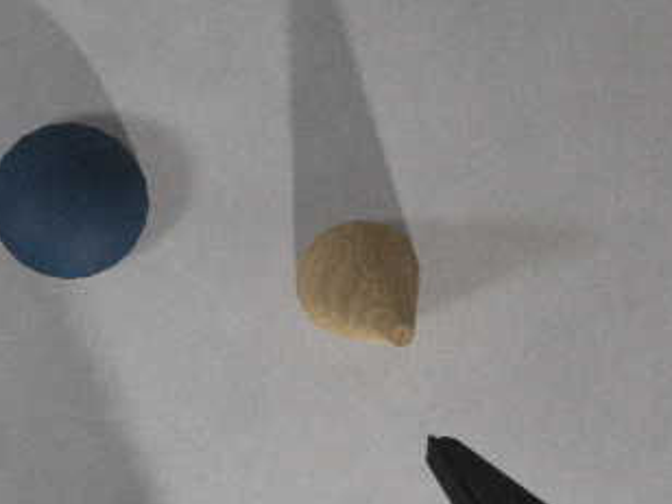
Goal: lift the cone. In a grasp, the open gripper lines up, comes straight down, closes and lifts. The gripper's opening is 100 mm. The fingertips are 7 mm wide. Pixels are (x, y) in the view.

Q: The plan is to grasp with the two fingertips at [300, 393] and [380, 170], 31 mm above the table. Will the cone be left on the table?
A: Yes
